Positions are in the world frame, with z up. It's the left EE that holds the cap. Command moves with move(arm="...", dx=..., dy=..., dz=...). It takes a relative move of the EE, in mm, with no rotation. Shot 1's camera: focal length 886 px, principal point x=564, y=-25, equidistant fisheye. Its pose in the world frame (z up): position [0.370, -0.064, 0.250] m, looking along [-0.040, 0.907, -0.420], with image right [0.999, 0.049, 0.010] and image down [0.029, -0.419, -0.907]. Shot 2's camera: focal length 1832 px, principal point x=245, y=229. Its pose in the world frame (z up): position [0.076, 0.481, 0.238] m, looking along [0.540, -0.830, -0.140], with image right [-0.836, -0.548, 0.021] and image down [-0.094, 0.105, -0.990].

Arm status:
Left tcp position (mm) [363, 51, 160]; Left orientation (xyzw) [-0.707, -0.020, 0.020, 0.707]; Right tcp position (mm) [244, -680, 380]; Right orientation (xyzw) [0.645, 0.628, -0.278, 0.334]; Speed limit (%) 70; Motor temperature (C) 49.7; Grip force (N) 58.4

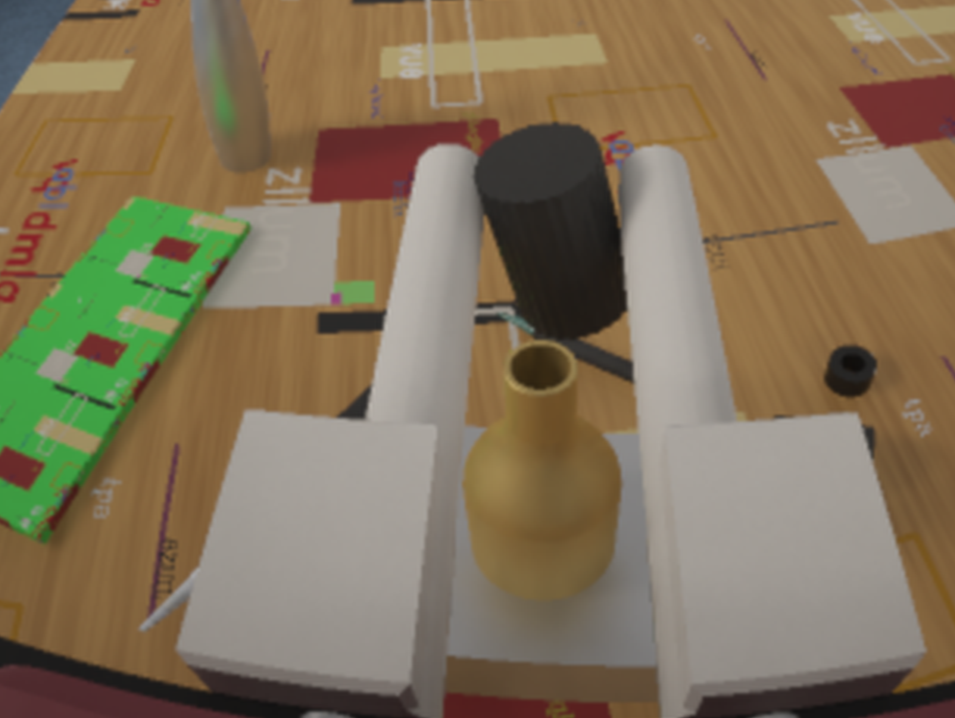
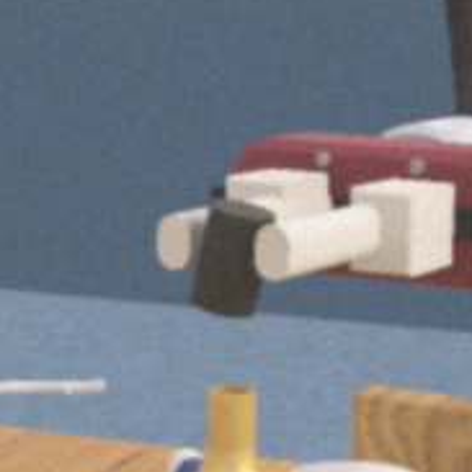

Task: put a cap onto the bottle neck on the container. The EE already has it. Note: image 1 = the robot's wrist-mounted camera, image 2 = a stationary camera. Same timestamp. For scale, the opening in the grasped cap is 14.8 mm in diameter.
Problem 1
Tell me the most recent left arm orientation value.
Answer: [-0.707, -0.020, 0.020, 0.707]
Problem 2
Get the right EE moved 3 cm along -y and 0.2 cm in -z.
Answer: move(arm="right", dx=0, dy=-30, dz=-2)
